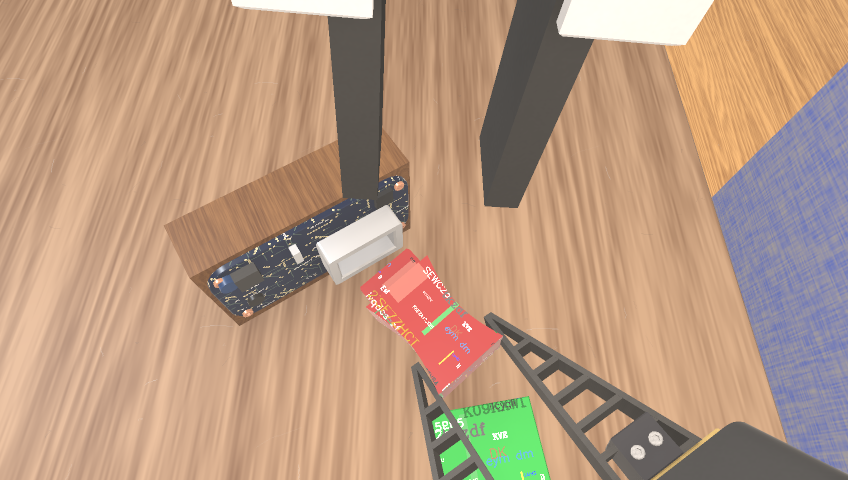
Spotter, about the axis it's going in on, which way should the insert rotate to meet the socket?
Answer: Clockwise

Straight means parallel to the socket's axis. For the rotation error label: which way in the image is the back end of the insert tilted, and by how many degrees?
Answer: Right, 7°

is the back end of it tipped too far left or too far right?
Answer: right

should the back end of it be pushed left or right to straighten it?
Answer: left

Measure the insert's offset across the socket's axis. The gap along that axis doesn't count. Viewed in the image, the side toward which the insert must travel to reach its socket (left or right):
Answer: Left
